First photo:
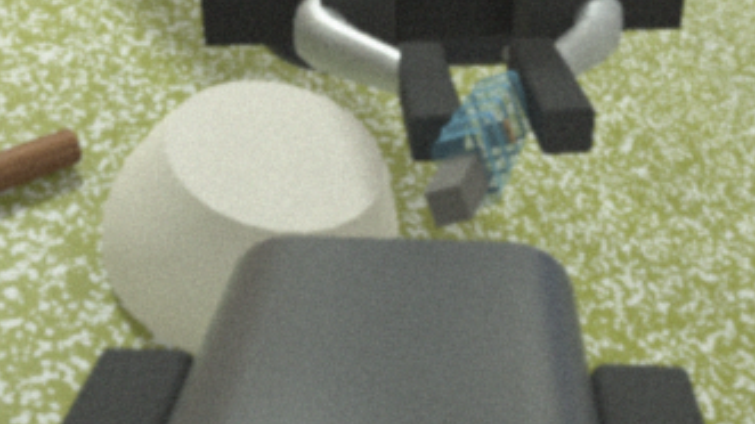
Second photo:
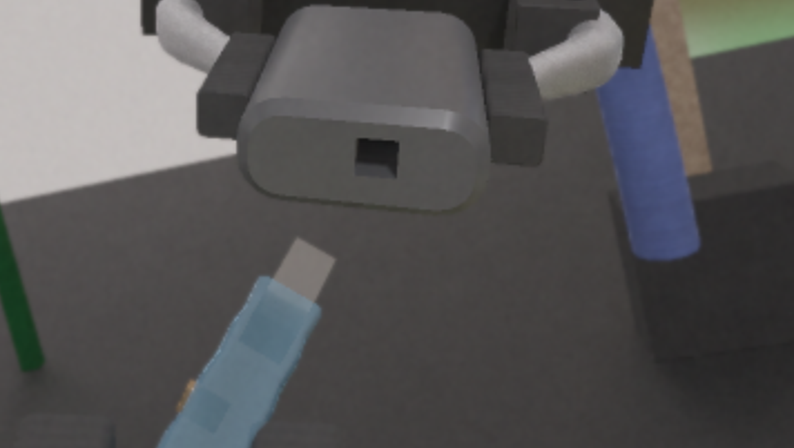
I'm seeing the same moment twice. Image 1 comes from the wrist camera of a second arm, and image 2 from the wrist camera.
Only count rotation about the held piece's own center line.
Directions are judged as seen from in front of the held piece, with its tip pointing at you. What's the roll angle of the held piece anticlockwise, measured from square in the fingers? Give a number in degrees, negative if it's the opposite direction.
19
